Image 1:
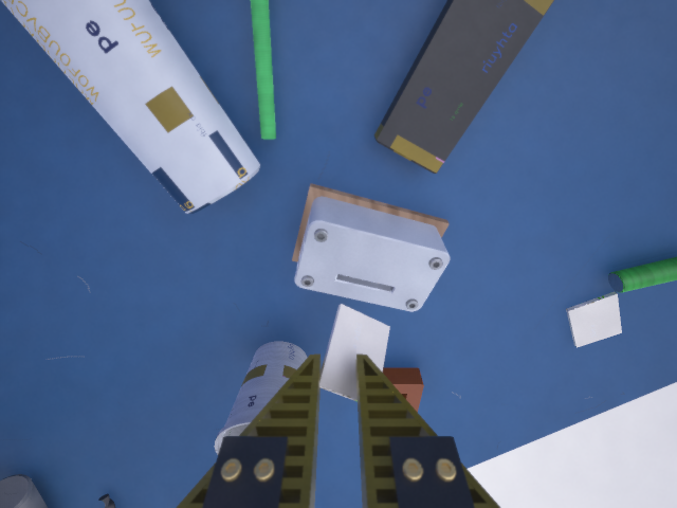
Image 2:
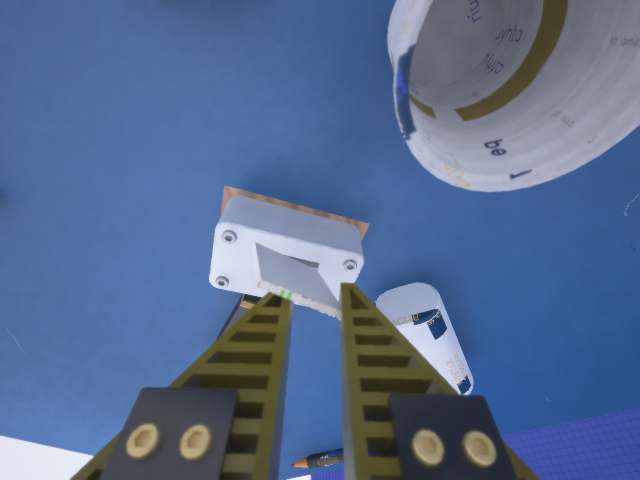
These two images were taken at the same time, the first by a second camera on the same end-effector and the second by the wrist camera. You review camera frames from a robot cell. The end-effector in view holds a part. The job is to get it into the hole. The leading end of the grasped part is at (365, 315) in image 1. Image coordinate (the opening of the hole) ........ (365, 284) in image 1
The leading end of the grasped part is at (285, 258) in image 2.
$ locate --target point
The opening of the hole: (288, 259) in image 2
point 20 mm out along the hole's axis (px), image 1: (368, 319)
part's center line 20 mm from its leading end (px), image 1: (354, 363)
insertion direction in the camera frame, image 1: [0.02, -0.58, 0.81]
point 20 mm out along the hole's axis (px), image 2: (283, 298)
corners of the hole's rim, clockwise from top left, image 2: (257, 249), (319, 264), (317, 269), (256, 255)
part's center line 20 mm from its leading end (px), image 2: (295, 281)
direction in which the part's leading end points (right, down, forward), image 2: [-0.25, -0.26, 0.93]
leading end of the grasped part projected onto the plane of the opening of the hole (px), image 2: (288, 241)
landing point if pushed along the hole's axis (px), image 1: (363, 299)

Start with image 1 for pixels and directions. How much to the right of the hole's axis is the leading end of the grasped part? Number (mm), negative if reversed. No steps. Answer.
-1.1

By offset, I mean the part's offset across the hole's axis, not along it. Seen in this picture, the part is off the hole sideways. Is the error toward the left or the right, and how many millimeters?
Toward the left, 1.1 mm

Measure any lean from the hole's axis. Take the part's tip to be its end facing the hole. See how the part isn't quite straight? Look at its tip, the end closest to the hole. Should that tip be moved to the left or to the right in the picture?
Left

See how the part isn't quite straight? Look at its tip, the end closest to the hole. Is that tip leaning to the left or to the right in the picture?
Right

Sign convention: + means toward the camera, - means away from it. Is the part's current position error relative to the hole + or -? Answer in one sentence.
The error is -.

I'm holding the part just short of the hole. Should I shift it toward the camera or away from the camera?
I should shift it toward the camera.

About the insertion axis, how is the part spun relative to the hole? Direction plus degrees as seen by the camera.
CW 14.8°

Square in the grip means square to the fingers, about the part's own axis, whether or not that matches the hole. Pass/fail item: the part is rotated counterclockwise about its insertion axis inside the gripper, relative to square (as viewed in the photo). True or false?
False

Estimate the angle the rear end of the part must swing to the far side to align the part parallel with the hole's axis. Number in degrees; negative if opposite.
-19.0

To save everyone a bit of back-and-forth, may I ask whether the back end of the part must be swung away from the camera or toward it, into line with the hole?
Toward
